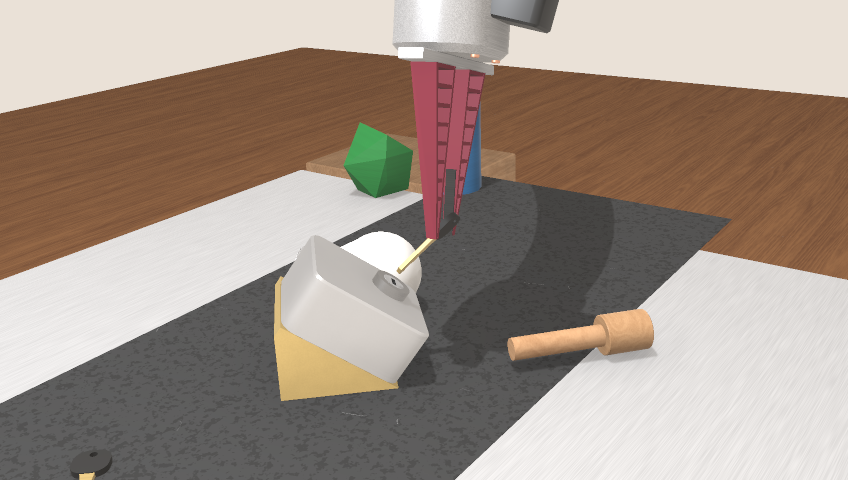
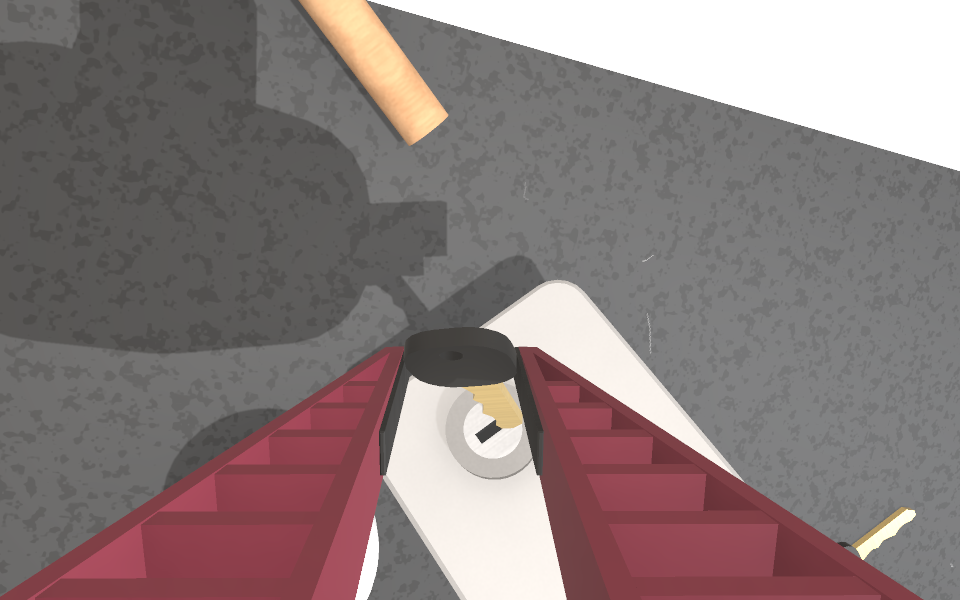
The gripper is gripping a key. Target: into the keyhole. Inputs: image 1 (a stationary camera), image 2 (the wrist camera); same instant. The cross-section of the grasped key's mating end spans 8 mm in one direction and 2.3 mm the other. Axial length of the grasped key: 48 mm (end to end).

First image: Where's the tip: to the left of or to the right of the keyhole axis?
Left

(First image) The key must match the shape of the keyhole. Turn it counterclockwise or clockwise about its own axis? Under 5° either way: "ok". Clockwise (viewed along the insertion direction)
Counterclockwise

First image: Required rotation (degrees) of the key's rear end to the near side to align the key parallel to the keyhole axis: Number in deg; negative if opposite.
8

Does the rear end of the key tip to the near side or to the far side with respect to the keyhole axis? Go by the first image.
Far side

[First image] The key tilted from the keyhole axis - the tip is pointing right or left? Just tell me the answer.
Left

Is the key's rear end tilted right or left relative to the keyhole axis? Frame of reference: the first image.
Right

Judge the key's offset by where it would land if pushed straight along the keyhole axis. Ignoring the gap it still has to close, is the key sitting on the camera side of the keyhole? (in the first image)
Yes
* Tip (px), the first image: (398, 272)
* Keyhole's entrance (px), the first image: (393, 281)
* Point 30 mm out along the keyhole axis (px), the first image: (421, 241)
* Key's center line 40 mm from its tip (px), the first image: (447, 224)
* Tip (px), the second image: (507, 423)
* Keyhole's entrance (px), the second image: (492, 428)
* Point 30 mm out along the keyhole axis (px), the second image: (484, 406)
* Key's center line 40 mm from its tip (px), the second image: (459, 356)
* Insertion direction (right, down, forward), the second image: [0.09, 0.32, 0.94]
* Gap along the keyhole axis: 7.2 mm
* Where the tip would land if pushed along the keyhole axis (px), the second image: (508, 427)
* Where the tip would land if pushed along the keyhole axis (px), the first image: (391, 282)
